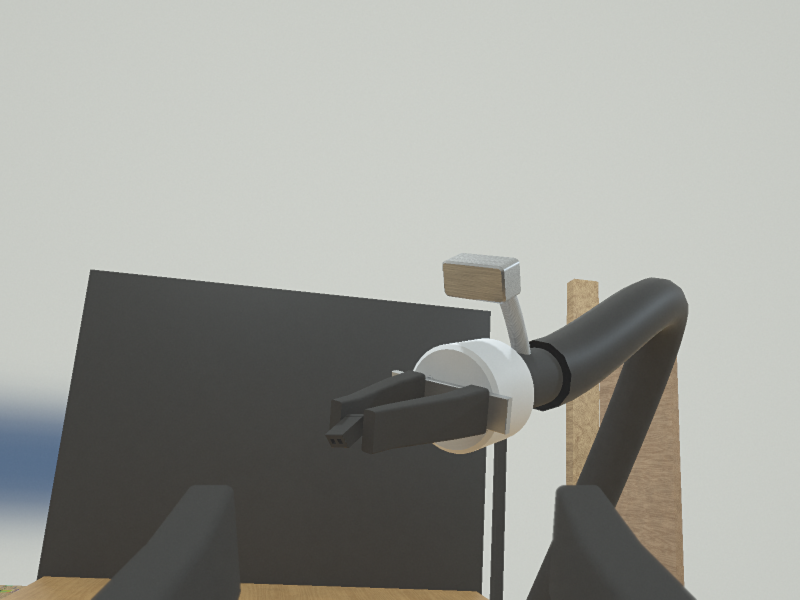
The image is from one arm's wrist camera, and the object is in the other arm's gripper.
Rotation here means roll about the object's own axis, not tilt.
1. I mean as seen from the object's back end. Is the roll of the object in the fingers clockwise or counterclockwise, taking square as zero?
clockwise
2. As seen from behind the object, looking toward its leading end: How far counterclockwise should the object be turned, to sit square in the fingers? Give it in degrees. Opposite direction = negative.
+16.0
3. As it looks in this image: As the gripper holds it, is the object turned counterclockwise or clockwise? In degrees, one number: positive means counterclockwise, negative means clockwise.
+16.0
